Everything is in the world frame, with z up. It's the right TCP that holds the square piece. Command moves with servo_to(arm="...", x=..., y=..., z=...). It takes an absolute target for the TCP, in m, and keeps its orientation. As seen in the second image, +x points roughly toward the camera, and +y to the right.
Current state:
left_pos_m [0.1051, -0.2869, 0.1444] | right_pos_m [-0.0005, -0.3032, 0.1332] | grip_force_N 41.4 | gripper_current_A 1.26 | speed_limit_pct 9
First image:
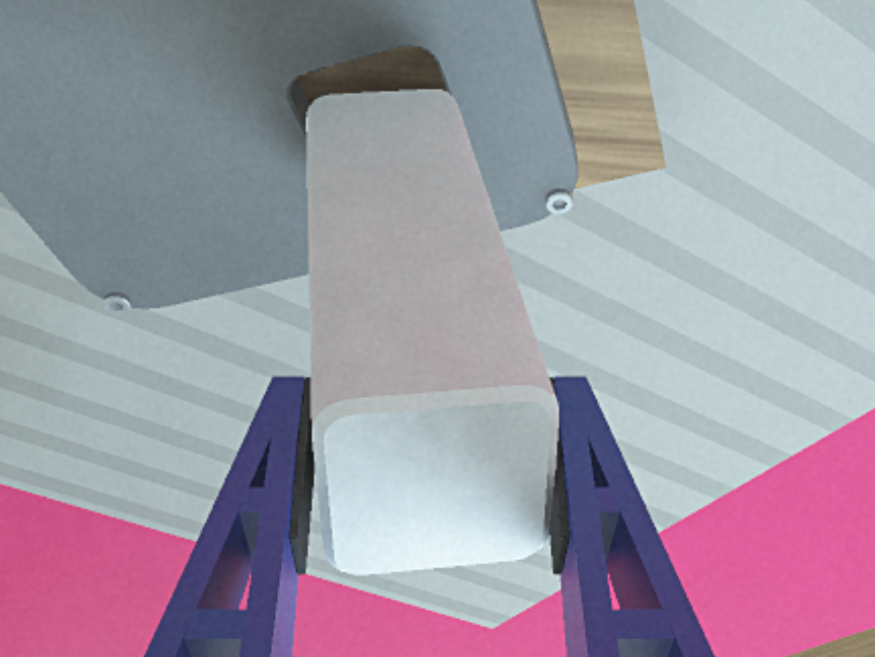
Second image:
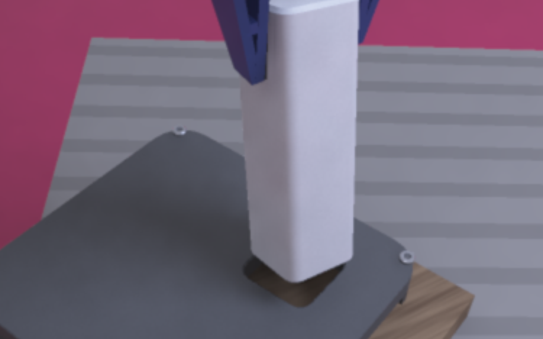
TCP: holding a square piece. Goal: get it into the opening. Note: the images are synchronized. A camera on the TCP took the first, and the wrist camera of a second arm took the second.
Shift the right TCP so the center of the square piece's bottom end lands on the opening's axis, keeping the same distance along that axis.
servo_to(arm="right", x=-0.0016, y=-0.3056, z=0.1332)
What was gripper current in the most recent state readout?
1.26 A
